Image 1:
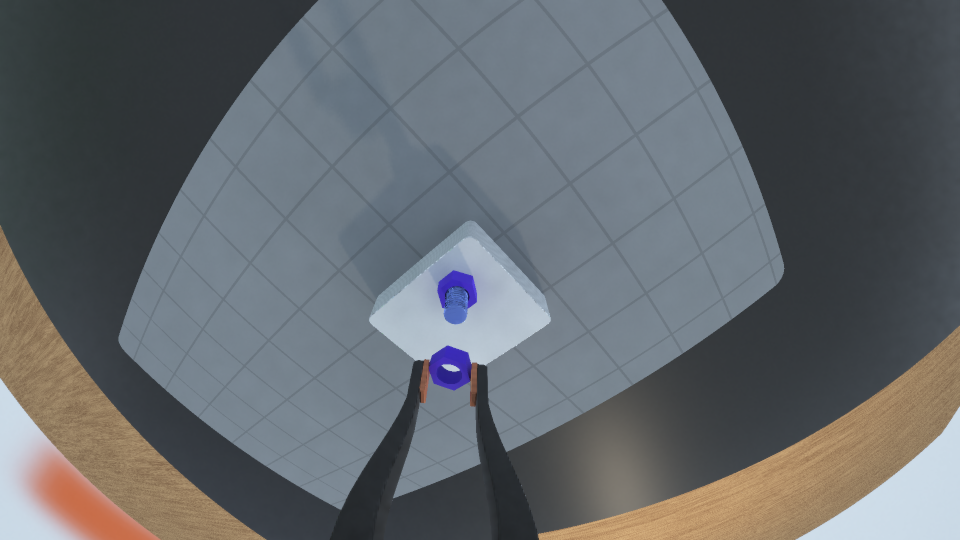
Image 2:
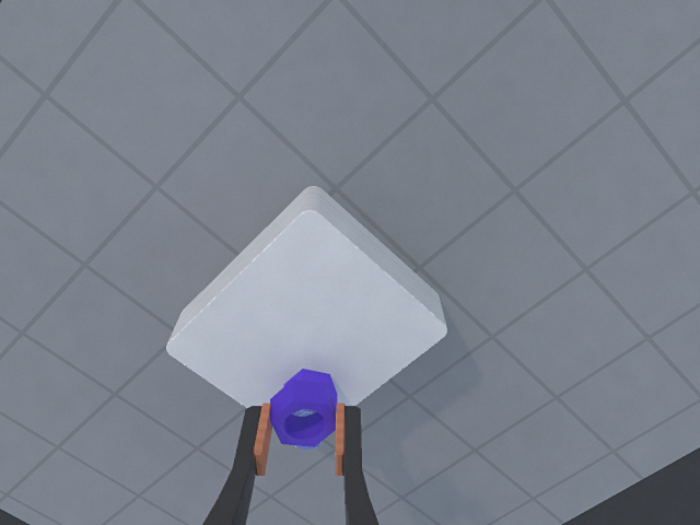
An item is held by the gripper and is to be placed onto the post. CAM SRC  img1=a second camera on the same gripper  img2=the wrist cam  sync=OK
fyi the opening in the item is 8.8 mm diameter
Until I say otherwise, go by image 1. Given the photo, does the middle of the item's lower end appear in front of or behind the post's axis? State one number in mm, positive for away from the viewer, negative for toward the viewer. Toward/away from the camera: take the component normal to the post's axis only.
16.2
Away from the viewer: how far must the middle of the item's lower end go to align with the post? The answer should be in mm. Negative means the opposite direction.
-16.2
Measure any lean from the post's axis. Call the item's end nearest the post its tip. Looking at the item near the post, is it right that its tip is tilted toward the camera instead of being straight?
No
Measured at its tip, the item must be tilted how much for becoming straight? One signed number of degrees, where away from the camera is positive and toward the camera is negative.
-2°
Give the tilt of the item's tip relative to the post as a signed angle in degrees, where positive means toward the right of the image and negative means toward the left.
+7°
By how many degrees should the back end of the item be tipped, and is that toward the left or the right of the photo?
7°, toward the right.
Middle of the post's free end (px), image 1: (455,315)
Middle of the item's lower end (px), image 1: (452,361)
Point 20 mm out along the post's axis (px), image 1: (451,355)
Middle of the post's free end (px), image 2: (306,439)
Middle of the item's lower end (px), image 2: (303,401)
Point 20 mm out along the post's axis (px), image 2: (300,508)
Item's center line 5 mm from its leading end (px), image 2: (304,418)
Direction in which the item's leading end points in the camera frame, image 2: [-0.11, -0.51, 0.85]
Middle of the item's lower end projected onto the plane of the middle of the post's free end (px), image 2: (304,387)
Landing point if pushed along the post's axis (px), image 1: (453,352)
